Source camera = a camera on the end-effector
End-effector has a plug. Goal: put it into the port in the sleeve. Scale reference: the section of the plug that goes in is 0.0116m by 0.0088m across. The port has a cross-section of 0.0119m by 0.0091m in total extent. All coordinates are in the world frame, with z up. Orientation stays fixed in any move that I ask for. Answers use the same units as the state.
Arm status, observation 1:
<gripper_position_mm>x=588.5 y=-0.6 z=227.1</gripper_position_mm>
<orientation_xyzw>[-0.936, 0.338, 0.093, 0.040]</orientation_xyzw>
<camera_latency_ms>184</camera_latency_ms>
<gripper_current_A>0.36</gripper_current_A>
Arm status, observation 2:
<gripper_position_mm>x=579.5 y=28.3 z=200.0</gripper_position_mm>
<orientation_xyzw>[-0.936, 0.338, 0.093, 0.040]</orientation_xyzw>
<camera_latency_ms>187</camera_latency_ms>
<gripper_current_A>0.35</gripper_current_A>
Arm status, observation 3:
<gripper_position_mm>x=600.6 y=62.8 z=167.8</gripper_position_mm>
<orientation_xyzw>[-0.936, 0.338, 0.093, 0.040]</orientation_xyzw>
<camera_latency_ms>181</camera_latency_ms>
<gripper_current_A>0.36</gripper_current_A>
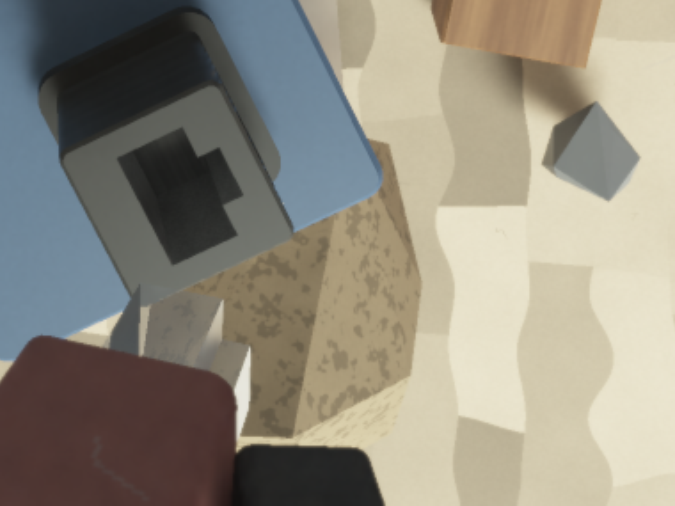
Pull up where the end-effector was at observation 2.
x=579.5 y=28.3 z=200.0
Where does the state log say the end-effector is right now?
x=600.6 y=62.8 z=167.8
